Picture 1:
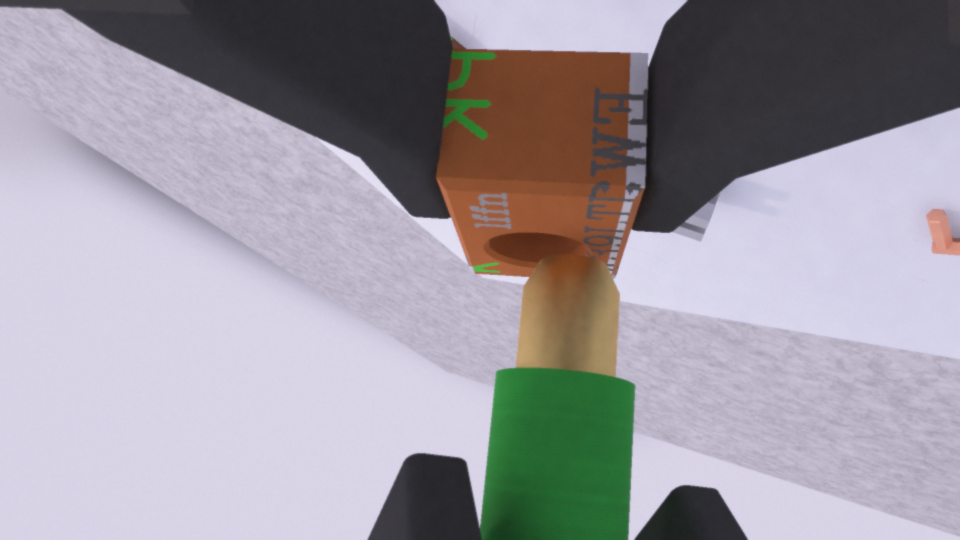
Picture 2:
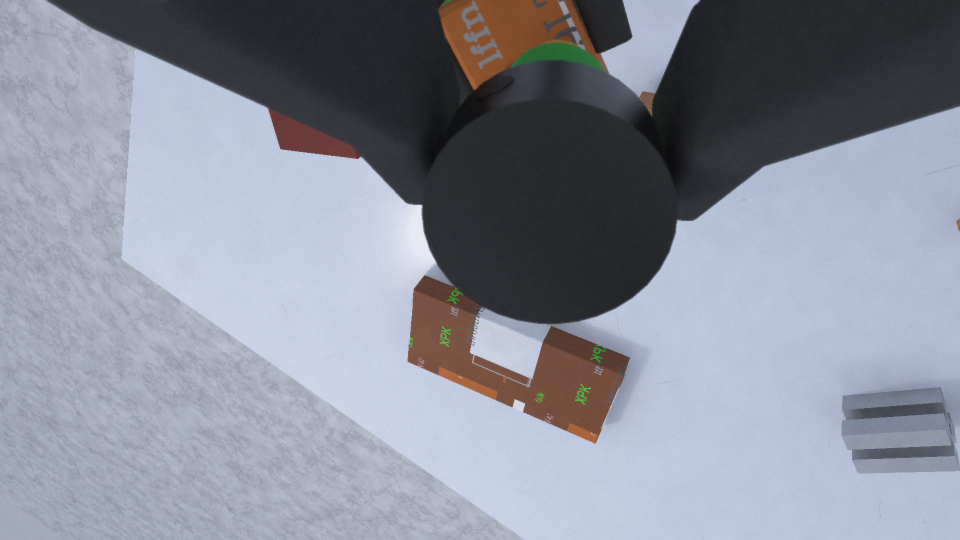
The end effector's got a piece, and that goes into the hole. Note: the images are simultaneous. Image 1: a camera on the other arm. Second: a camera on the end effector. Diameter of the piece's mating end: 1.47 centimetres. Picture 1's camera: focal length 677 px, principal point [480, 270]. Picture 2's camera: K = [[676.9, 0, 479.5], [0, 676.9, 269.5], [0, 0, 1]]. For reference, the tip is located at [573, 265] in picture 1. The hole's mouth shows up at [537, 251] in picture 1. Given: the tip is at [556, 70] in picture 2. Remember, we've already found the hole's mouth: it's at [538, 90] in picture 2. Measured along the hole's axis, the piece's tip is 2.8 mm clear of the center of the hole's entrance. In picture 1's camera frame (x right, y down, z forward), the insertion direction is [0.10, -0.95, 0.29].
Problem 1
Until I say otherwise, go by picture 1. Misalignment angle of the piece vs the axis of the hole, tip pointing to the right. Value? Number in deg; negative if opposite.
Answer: +0.9
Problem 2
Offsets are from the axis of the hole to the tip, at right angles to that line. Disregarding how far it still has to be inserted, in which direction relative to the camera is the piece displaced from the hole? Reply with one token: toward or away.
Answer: toward
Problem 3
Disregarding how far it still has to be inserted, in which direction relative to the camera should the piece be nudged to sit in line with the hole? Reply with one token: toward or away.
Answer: away
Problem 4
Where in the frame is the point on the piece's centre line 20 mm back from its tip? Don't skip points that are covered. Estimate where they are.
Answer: [563, 395]
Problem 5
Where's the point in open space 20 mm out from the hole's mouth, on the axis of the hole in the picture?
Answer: [528, 375]
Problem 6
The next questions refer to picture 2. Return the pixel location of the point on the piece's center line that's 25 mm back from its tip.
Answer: [554, 111]
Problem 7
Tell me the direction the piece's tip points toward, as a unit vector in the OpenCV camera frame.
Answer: [0.11, -0.54, 0.83]
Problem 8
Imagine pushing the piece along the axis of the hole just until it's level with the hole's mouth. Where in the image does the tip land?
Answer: [557, 66]
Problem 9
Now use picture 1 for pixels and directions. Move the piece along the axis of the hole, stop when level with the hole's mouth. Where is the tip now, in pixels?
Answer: [574, 248]
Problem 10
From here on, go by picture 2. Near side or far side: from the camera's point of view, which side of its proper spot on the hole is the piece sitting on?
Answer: Near side
